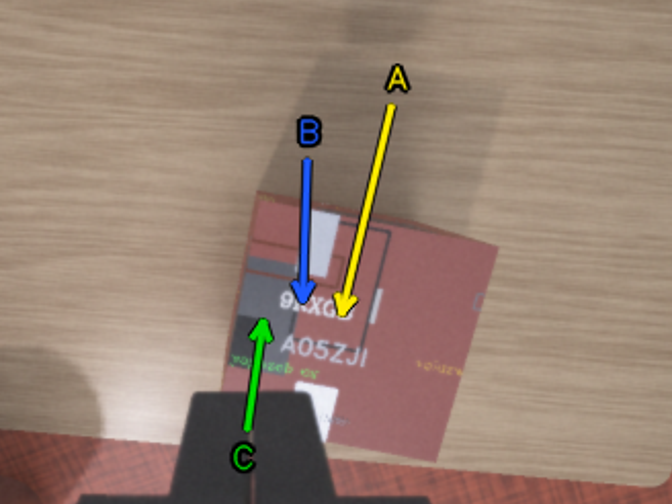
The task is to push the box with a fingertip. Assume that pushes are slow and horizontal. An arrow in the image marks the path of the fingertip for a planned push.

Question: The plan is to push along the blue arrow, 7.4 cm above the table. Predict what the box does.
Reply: It slides, and turns counterclockwise by about 20° (seen from above).
